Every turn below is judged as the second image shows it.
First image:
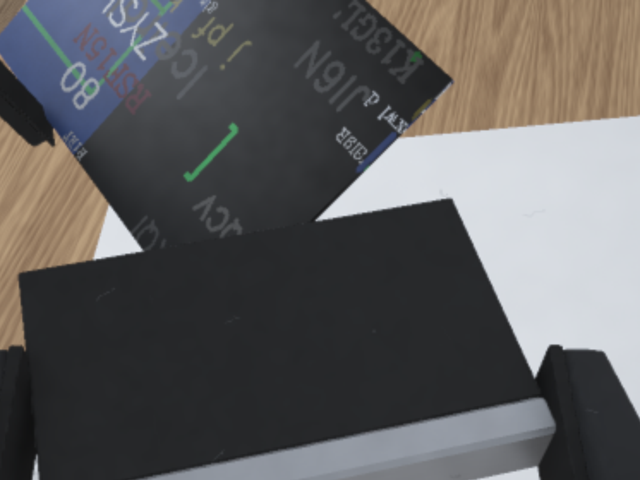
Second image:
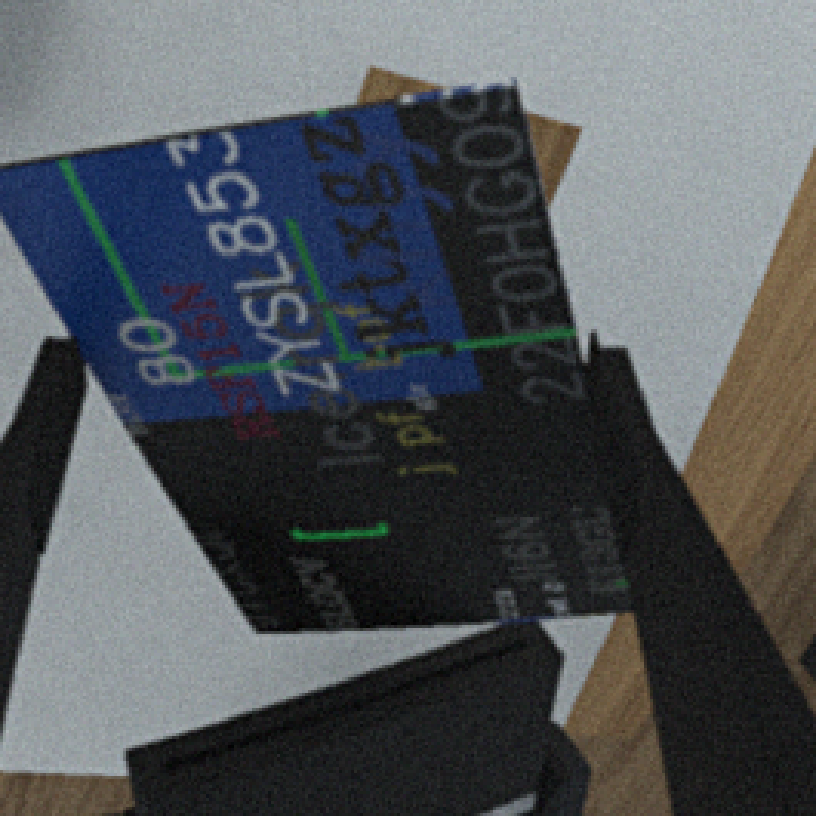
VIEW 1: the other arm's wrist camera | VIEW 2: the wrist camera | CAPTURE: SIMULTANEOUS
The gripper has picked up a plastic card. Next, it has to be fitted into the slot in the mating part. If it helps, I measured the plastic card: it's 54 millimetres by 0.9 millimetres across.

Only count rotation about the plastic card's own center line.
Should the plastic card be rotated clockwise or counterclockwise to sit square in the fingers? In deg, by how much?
Counterclockwise, 7 deg

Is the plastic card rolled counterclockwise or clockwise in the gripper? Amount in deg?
Clockwise, 7 deg

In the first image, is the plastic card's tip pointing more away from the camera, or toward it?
Toward
